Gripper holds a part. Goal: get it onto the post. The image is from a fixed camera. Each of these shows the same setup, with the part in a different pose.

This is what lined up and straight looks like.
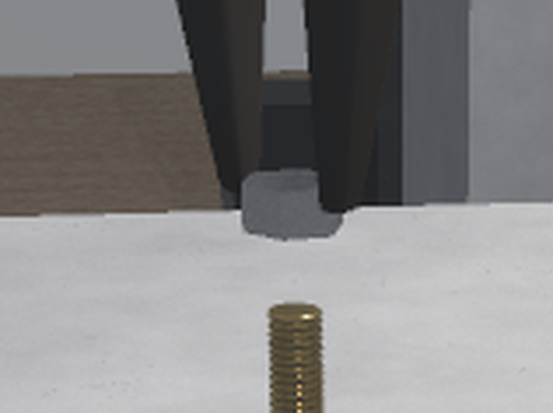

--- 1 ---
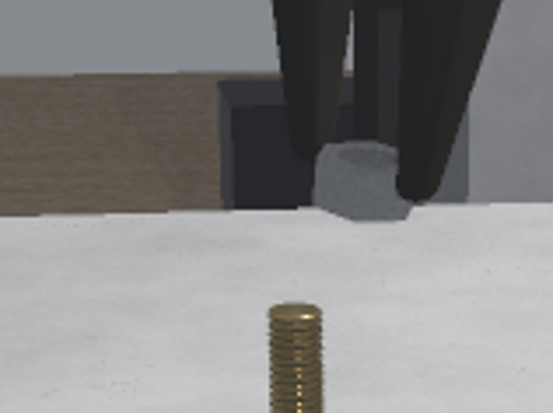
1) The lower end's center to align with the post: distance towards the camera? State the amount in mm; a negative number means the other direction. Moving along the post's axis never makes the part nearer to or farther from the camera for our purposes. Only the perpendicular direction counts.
-8.7
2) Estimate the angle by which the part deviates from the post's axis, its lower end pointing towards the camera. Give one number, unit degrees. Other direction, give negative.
-6

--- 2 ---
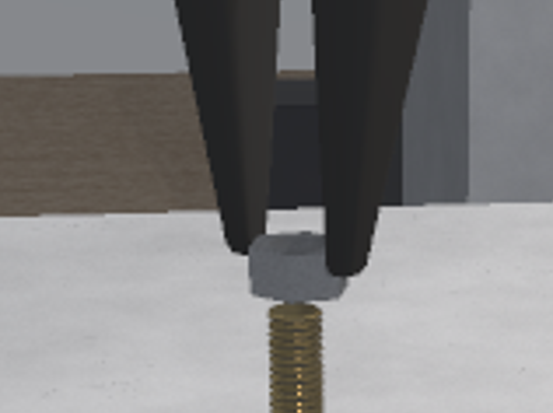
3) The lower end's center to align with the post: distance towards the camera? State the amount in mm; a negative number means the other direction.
1.1
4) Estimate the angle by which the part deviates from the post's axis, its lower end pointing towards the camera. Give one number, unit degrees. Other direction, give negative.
0

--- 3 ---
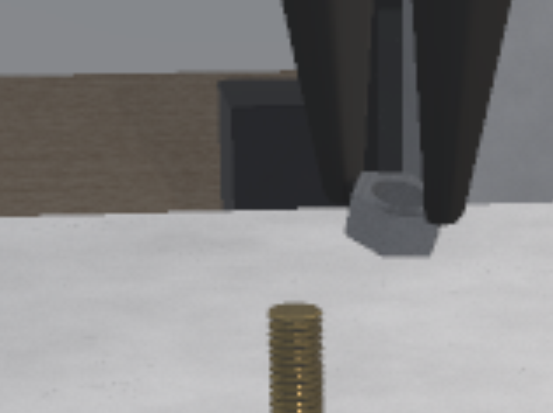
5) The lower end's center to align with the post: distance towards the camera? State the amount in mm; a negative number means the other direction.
12.9
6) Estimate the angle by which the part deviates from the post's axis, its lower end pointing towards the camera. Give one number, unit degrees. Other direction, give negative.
-14

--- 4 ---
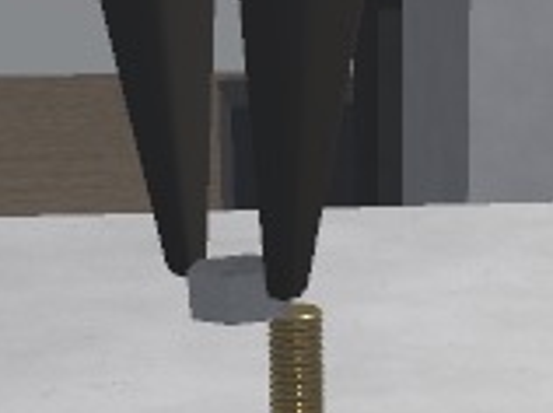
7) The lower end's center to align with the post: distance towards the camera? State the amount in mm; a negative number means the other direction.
-6.8
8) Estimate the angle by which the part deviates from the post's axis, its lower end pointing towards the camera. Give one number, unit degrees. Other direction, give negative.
2

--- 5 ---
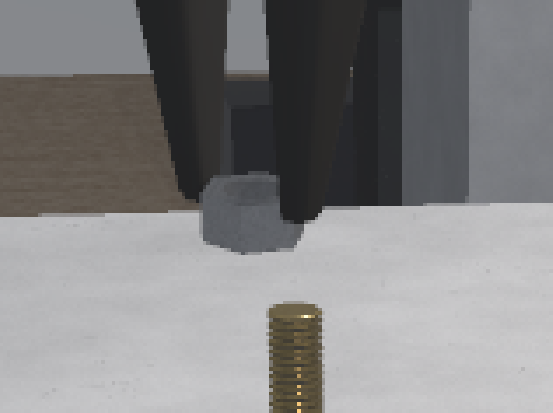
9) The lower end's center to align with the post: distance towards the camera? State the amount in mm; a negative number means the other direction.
-4.6
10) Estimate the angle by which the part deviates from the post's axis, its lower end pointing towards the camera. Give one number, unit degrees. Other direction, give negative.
-6
